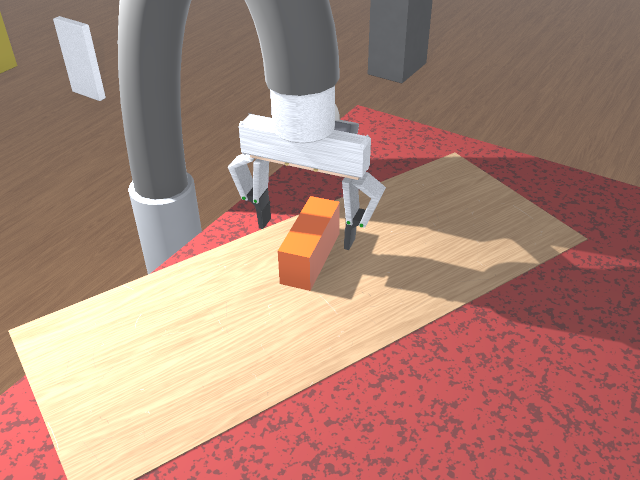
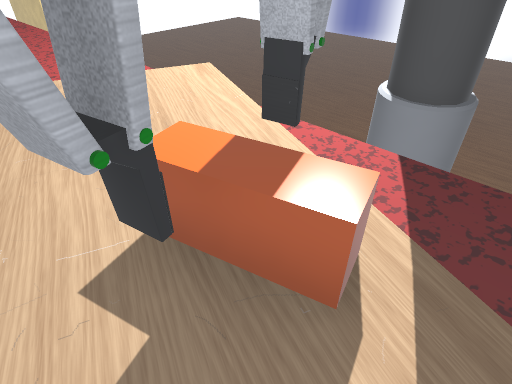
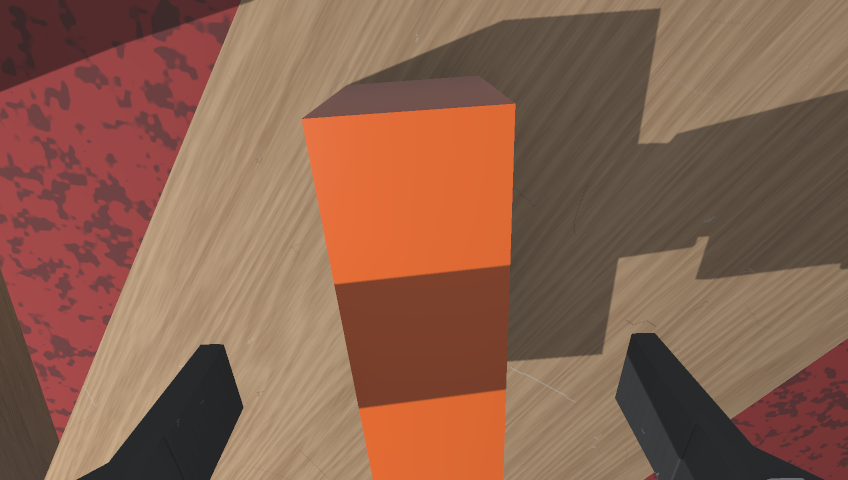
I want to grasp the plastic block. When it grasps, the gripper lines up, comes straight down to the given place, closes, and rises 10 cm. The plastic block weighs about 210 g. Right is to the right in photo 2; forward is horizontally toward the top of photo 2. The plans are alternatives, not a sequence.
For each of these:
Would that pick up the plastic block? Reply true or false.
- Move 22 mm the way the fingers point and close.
true
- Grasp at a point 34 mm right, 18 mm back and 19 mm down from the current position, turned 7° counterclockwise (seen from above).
true
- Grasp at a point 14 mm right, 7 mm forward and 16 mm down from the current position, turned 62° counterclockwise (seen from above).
false
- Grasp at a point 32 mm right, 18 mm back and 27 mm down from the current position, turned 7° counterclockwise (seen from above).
true
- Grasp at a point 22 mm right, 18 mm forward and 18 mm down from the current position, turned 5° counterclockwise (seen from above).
true
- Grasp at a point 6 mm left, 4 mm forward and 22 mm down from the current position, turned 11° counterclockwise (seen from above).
true
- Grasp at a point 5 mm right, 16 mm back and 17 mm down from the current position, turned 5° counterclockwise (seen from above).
true
